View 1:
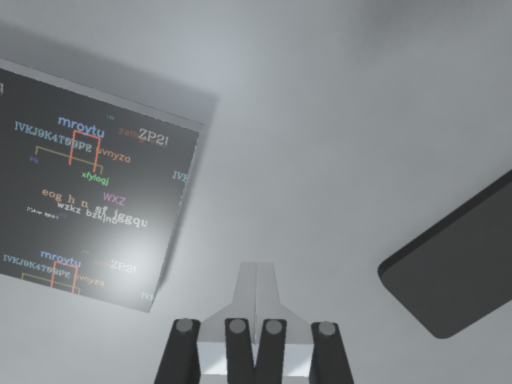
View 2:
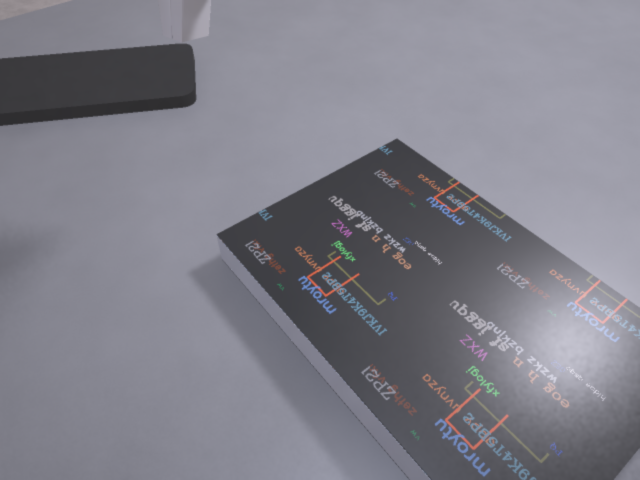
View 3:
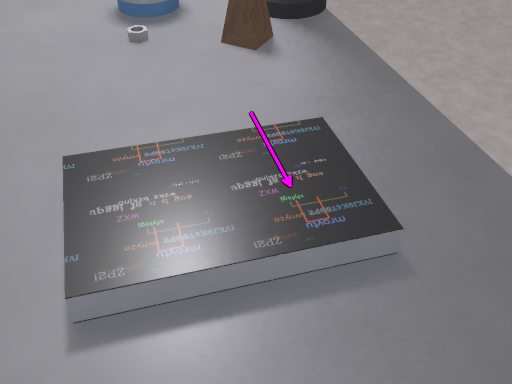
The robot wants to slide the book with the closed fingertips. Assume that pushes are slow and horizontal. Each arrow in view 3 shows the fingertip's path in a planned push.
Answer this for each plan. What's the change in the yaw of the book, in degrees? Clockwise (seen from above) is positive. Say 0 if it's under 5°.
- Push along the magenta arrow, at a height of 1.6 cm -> 30
